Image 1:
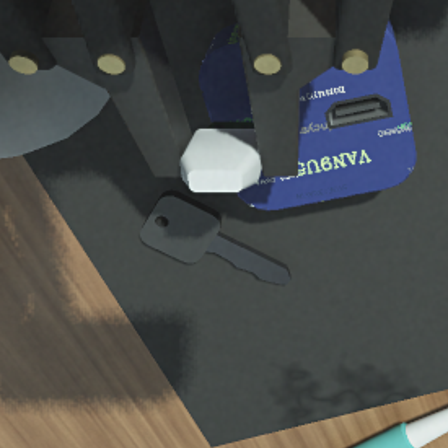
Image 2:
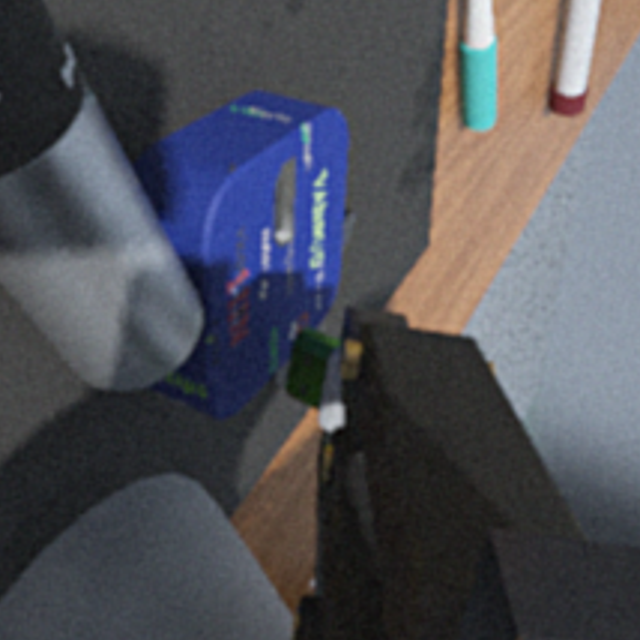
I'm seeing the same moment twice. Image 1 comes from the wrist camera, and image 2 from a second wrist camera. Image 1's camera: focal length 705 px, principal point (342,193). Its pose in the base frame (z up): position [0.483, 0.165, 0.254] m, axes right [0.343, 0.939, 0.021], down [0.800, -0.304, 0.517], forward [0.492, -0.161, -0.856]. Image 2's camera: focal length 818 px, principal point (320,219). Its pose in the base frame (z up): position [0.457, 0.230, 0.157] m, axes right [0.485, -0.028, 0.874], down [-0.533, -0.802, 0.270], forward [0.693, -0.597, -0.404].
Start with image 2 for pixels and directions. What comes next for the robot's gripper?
Swing the held HDMI plug's tail end 3° toward the top of the picture and 4° further from the camera, pivoting on its tip. Turn it 12° anticlockwise, as seen from its tail end. Shift the held HDMI plug 25.9 mm toward the top of the picture and 15.5 mm nearer to the camera. Then slide it straight in.
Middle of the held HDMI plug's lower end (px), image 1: (235,129)
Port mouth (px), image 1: (357,110)
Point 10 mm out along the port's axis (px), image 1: (359,128)
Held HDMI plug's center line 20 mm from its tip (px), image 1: (222,161)
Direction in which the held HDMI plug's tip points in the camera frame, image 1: [0.00, -0.43, 0.90]
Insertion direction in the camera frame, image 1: [-0.02, -0.52, 0.86]
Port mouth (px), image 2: (284,205)
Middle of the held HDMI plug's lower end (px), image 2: (294,362)
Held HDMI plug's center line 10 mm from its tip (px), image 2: (339,384)
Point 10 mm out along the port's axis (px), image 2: (335,220)
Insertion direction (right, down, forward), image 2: [-0.87, -0.27, 0.40]
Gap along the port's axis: 5.1 mm
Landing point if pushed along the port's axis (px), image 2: (271,353)
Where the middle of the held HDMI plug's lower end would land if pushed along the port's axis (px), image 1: (237,120)
